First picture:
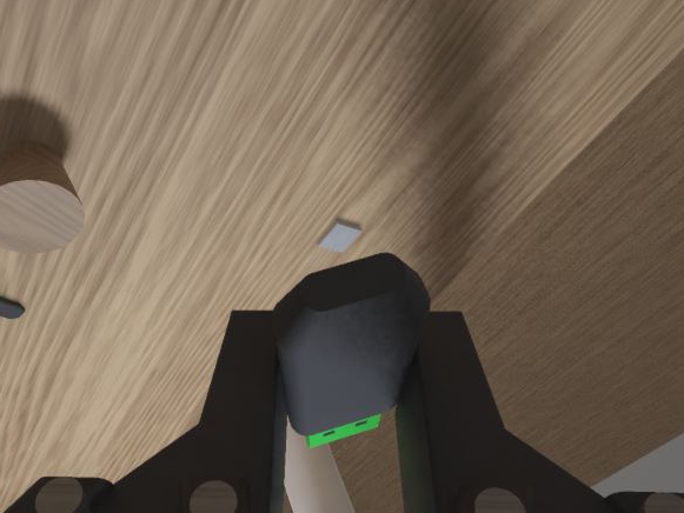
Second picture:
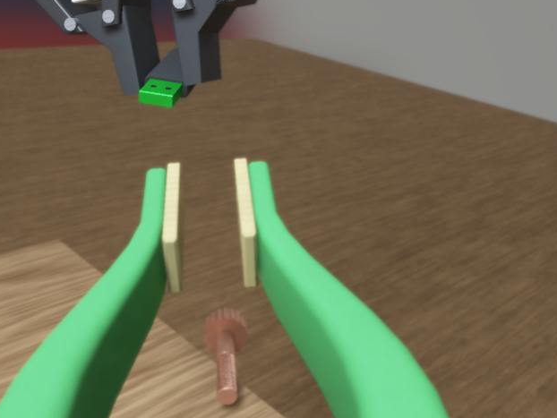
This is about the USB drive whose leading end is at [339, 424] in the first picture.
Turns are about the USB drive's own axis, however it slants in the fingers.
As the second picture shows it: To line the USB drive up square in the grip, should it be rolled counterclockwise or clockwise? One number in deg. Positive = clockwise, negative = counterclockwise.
-19
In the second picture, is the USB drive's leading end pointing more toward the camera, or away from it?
Toward
